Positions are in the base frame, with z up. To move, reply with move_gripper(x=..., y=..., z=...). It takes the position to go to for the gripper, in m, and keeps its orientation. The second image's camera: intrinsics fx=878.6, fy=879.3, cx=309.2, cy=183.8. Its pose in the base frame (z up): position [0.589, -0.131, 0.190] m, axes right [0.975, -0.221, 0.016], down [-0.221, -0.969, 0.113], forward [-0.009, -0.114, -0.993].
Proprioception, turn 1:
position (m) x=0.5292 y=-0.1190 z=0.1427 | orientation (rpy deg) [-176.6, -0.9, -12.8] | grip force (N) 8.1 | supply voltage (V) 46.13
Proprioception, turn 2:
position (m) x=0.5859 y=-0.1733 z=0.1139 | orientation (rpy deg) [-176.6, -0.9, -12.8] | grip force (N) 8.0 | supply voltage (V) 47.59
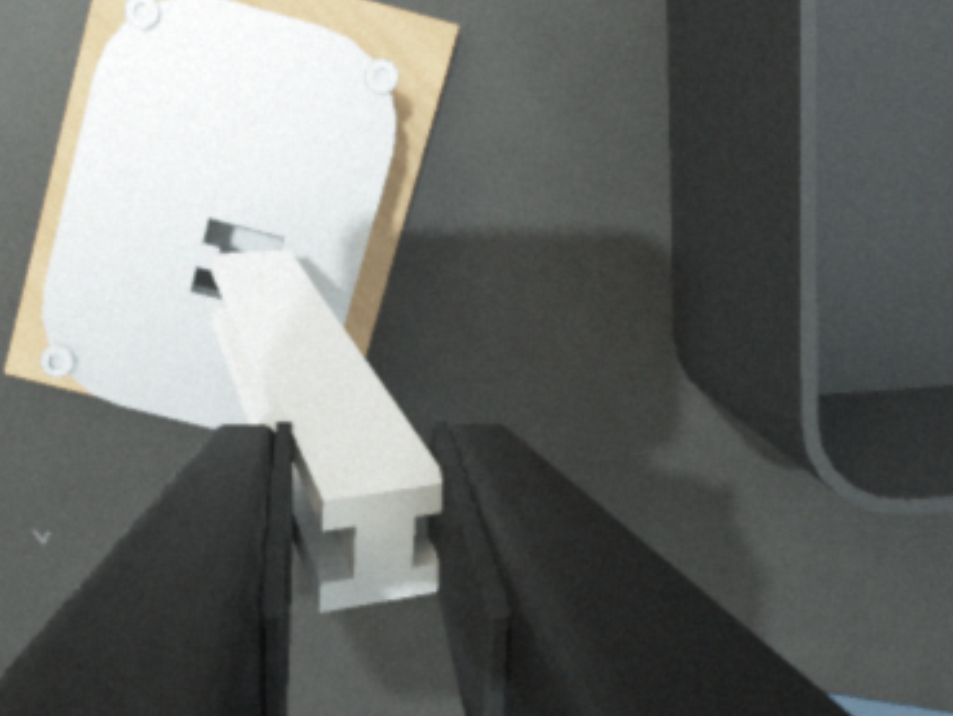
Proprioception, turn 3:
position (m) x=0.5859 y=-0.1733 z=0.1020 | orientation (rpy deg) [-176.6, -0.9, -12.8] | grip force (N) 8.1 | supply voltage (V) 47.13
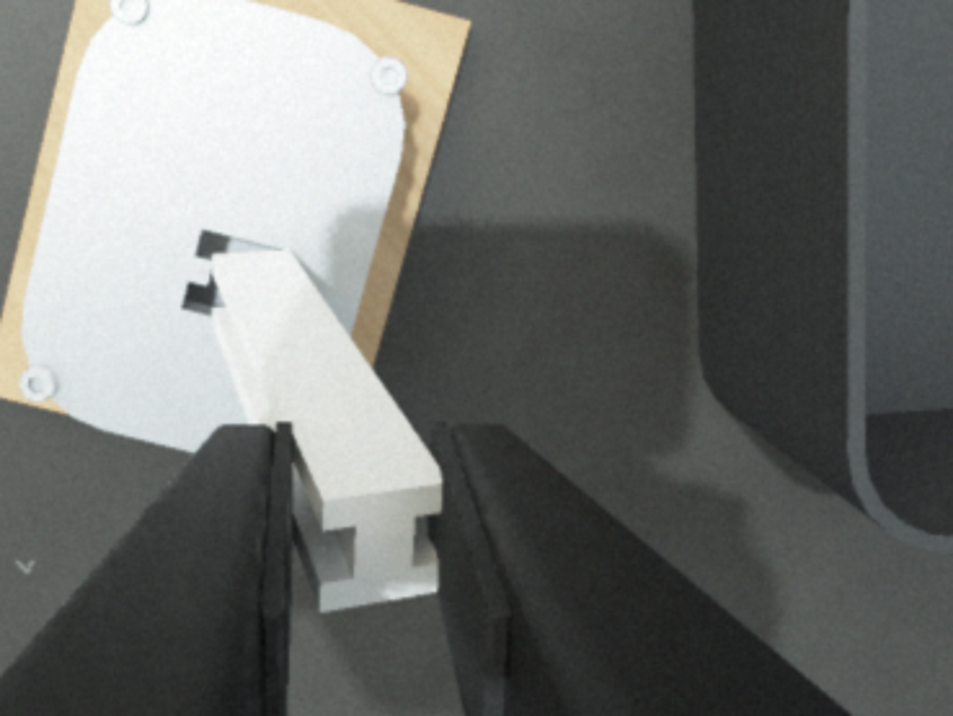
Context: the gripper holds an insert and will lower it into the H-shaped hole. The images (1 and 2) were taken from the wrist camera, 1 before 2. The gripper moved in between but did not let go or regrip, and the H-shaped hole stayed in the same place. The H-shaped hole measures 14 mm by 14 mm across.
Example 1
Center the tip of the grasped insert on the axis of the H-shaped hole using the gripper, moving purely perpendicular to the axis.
move_gripper(x=0.5829, y=-0.1718, z=0.1020)
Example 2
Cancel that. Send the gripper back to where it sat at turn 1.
move_gripper(x=0.5292, y=-0.1190, z=0.1427)
